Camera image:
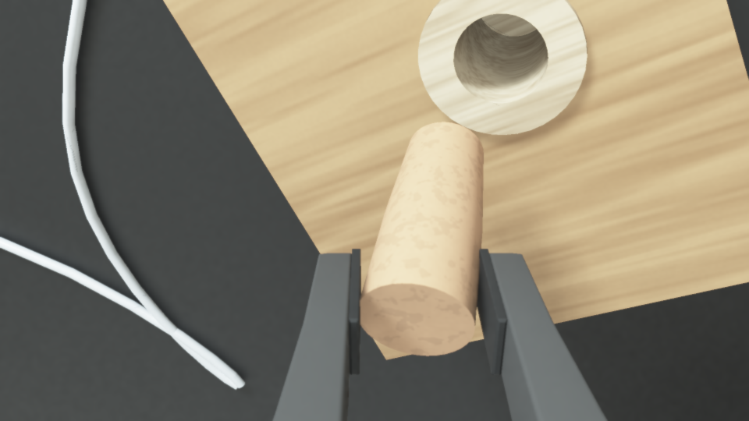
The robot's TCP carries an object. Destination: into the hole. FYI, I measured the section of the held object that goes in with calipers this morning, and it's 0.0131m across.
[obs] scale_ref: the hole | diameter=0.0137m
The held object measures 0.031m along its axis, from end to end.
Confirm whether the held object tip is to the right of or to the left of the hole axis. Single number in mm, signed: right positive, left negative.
-3.9
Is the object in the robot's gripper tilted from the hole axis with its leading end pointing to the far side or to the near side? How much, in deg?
Near side, 12°
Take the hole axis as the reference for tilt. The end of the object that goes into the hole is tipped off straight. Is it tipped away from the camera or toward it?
toward
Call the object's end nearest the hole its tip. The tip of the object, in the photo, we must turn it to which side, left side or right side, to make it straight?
right
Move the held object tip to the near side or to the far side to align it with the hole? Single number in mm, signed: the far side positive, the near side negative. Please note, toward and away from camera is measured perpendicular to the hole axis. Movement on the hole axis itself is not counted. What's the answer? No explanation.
-12.2
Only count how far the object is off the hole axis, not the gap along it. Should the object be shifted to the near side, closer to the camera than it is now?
Yes
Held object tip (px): (445, 151)
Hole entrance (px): (500, 59)
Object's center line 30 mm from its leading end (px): (416, 316)
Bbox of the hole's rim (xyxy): [453, 13, 548, 103]
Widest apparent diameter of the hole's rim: 95 px
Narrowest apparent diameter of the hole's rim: 89 px
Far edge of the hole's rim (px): (487, 101)
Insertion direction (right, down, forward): [0.23, -0.53, 0.81]
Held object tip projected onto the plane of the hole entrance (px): (454, 125)
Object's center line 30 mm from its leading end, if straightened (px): (405, 275)
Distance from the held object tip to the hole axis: 12.8 mm
